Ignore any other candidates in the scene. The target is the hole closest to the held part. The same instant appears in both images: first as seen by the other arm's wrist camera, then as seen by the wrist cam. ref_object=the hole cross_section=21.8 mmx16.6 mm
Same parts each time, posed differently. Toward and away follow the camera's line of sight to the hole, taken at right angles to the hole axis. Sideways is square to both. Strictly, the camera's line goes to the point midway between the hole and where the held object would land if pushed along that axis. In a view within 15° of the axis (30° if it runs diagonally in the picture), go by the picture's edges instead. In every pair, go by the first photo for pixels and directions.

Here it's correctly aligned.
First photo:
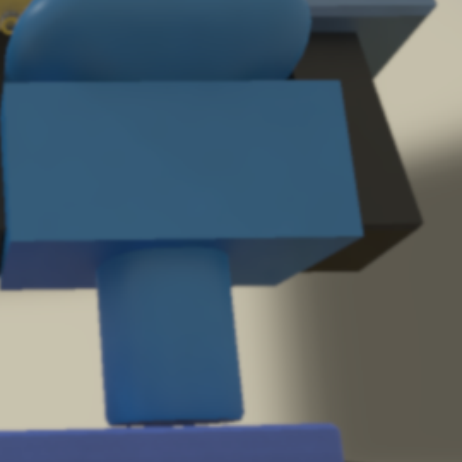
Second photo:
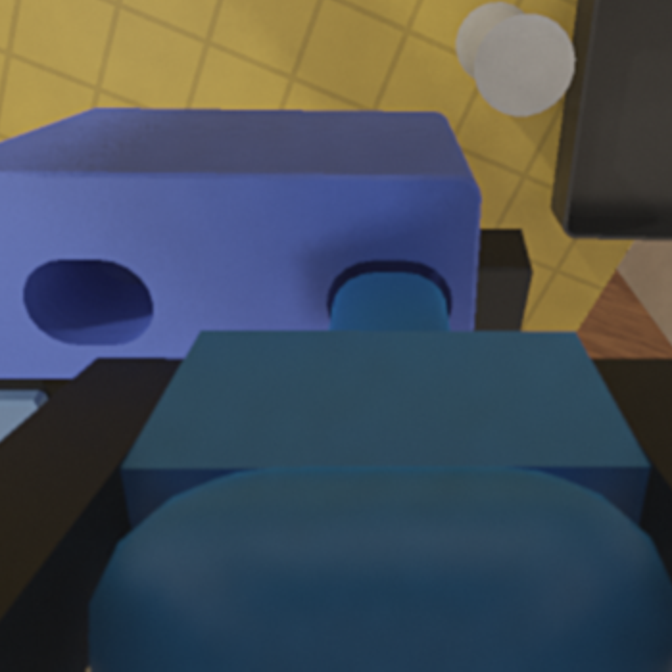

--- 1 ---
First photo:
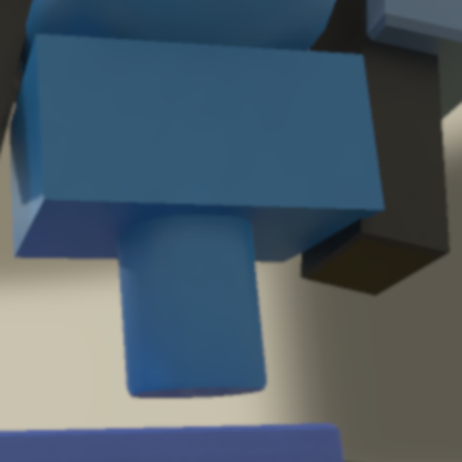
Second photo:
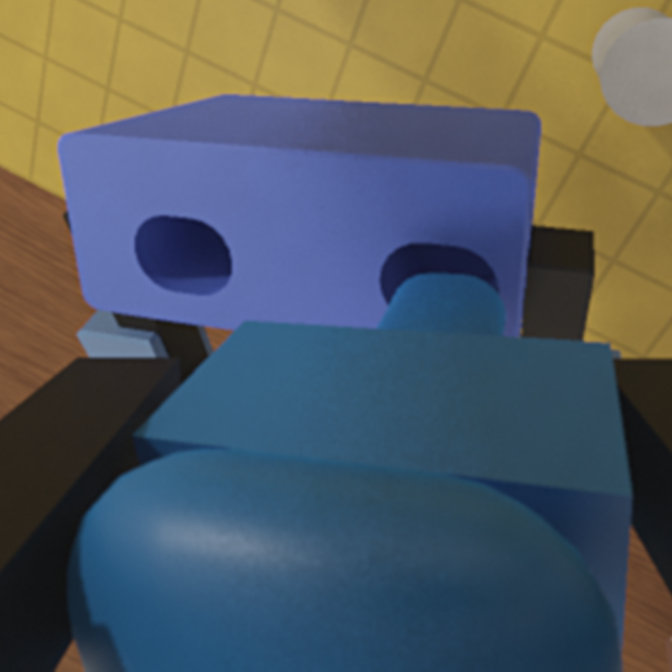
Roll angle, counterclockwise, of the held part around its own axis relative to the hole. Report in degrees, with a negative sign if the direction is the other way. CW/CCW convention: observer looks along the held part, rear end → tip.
5
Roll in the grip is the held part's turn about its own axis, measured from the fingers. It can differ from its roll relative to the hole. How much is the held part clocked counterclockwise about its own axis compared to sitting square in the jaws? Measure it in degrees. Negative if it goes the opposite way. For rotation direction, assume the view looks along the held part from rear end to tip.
5

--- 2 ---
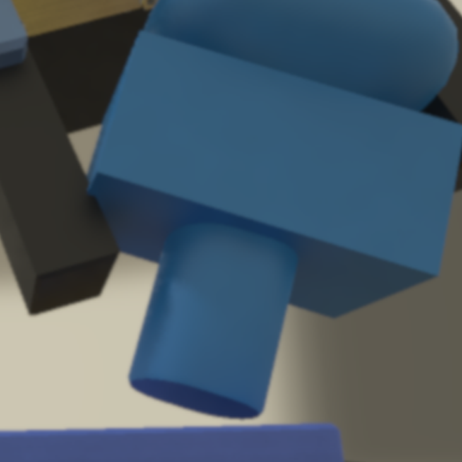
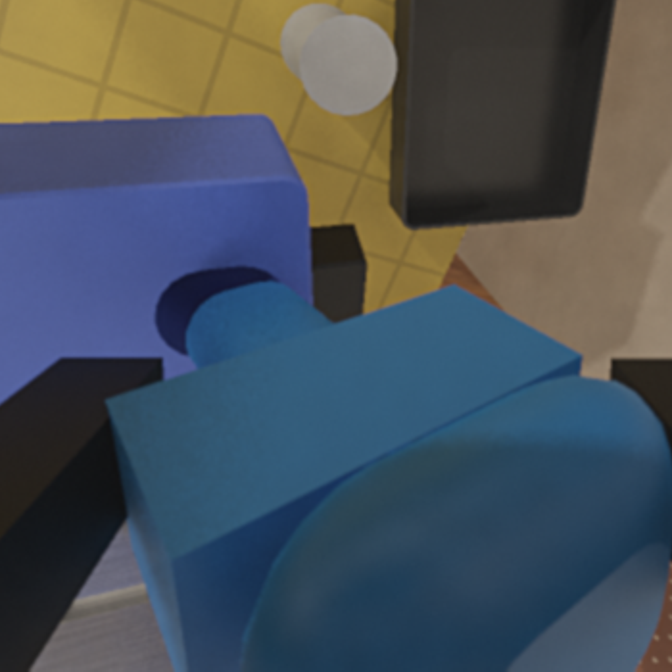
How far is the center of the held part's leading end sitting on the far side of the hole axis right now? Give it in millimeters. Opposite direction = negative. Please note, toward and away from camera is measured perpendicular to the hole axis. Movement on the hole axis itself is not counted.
1.3
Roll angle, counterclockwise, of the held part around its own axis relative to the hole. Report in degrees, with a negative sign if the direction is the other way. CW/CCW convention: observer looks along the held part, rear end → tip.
0
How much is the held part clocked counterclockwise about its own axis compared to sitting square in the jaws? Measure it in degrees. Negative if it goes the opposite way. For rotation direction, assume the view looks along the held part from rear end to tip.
0

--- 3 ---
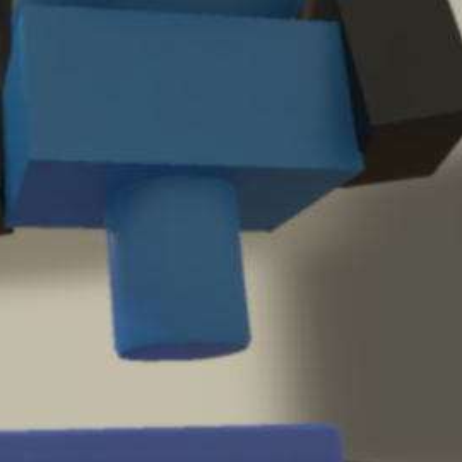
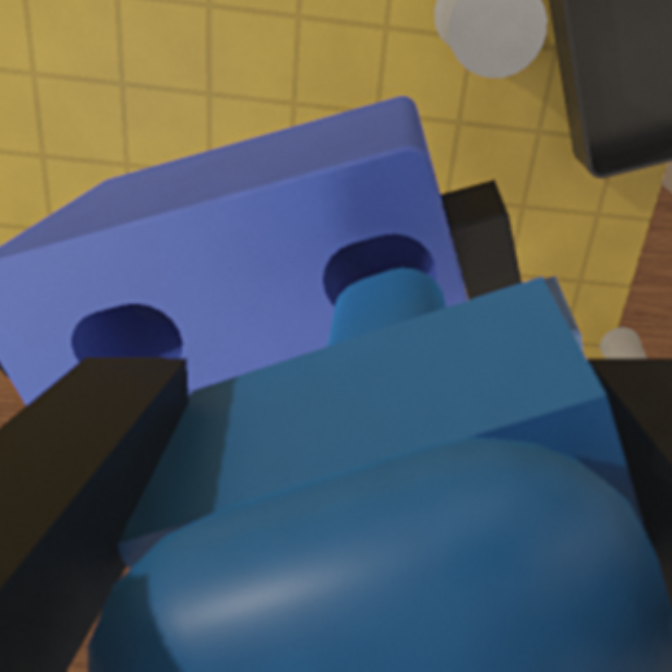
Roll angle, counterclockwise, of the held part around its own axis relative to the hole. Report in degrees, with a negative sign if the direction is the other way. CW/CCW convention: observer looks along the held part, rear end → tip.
4
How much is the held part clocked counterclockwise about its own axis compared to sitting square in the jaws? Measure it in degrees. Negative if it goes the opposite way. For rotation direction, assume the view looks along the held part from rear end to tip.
21

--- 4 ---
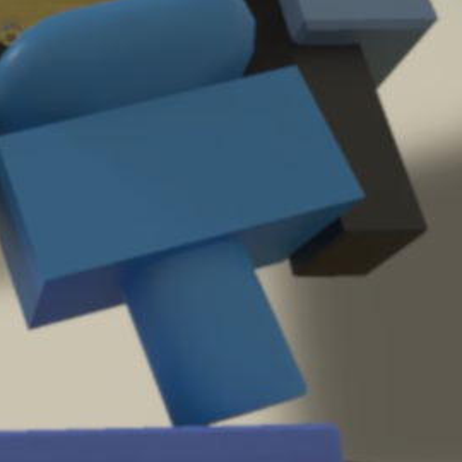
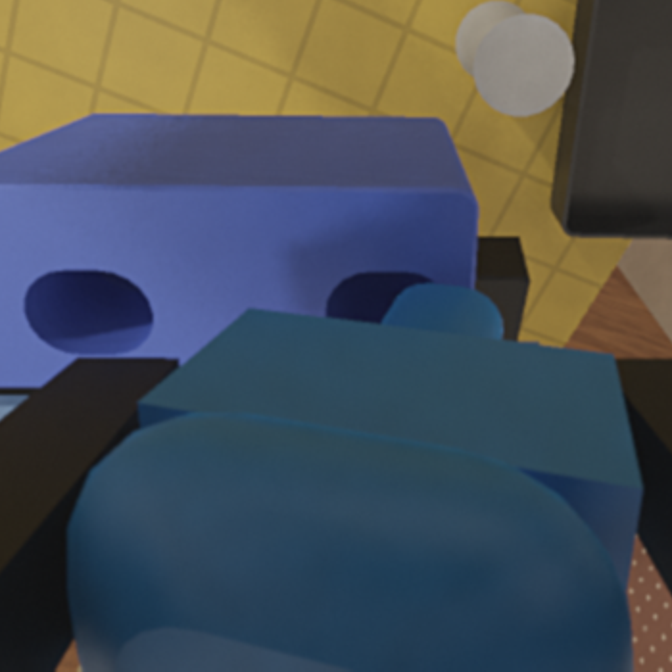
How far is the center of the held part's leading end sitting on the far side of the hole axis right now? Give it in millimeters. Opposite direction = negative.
4.4
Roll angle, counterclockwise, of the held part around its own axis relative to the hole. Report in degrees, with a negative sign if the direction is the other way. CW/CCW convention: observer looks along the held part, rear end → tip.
0
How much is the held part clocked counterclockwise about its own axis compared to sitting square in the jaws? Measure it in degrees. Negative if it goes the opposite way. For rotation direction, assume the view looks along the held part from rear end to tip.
-1

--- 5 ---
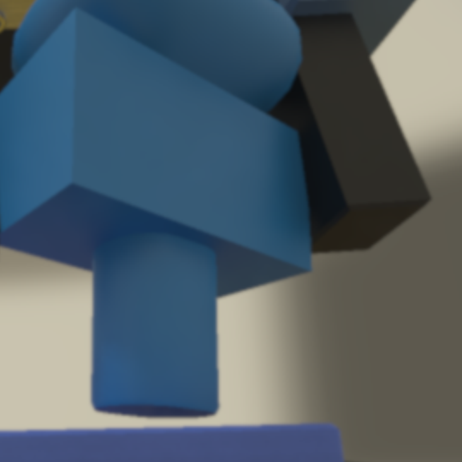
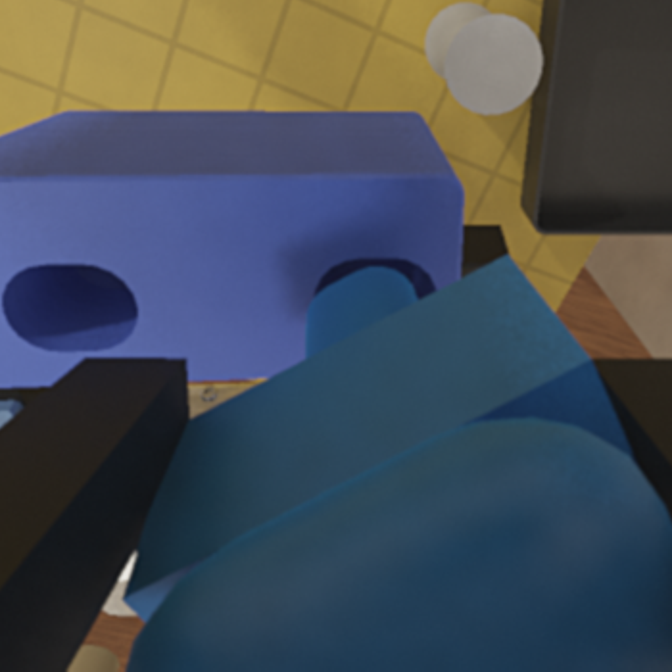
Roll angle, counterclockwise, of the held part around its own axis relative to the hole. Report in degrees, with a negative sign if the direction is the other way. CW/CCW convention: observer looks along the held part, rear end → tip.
27
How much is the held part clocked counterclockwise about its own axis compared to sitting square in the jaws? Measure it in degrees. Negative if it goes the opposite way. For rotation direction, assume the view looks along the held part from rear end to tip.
27
